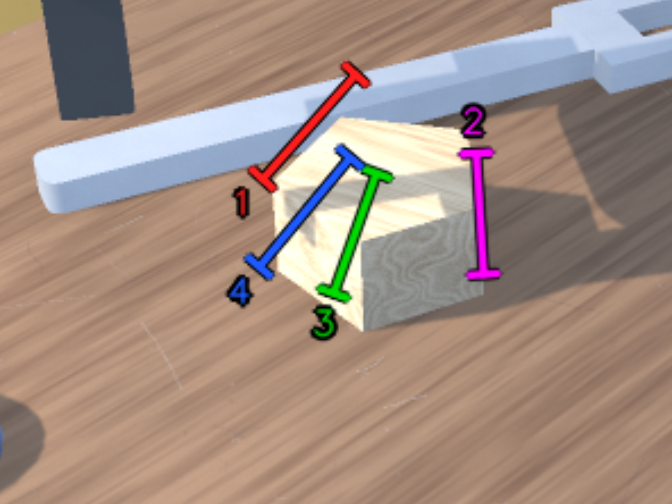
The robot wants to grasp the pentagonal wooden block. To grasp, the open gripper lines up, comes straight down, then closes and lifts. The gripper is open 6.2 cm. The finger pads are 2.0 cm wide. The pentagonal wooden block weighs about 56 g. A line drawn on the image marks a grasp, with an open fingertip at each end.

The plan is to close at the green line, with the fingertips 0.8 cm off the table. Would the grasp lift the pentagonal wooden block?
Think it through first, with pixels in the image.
Open fingertips: (333, 293) and (376, 173)
Way in: a finger hits the pentagonal wooden block at (361, 230).
Answer: No
